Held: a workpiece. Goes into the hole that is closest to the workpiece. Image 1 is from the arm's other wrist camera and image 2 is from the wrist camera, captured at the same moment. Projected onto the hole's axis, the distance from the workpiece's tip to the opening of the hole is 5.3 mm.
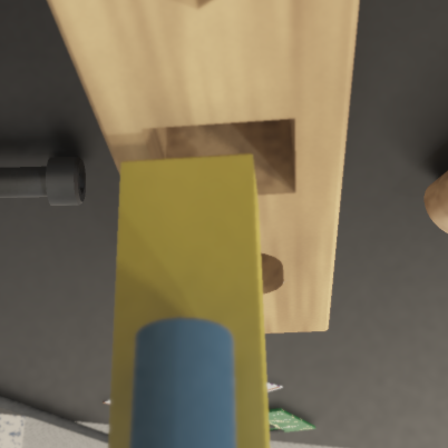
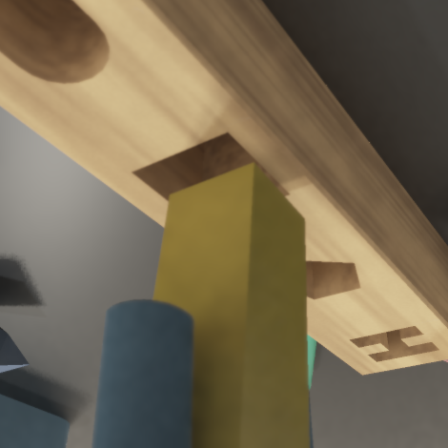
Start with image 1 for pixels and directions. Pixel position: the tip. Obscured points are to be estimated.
(194, 184)
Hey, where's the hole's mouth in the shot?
(224, 163)
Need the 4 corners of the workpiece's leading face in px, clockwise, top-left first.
(124, 160), (249, 153), (255, 204), (146, 210)
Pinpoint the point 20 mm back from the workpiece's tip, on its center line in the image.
(194, 305)
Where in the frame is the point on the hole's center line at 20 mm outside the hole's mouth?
(226, 274)
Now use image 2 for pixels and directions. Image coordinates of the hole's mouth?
(212, 183)
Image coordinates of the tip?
(238, 205)
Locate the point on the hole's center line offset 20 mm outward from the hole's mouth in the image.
(207, 269)
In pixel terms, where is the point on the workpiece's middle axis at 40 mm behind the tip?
(224, 403)
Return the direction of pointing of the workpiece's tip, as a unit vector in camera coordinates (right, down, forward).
[0.07, -0.75, 0.66]
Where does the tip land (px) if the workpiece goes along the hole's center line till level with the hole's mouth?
(238, 183)
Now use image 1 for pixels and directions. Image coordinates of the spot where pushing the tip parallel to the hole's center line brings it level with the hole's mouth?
(194, 155)
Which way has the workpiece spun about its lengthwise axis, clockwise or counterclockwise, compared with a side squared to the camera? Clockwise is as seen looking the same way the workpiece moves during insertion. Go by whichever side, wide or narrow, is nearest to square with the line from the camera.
counterclockwise
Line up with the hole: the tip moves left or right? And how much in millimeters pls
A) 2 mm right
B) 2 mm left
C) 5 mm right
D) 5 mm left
C
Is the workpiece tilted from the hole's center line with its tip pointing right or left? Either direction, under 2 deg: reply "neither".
neither
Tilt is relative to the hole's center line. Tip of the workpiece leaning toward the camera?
Yes
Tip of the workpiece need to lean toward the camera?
No
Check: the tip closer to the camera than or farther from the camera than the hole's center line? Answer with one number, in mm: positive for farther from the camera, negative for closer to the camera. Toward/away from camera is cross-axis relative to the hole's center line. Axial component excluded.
-2
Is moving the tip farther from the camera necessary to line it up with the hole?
yes
